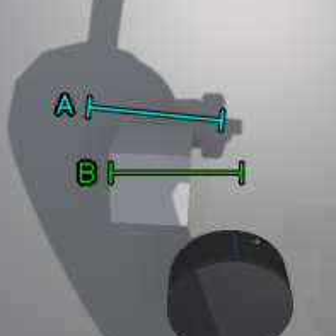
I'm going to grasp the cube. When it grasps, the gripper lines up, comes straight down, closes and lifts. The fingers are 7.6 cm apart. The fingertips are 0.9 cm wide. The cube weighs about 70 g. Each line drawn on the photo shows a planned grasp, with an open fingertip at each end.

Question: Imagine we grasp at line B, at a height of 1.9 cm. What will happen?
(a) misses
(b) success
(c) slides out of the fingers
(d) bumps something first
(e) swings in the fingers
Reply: b
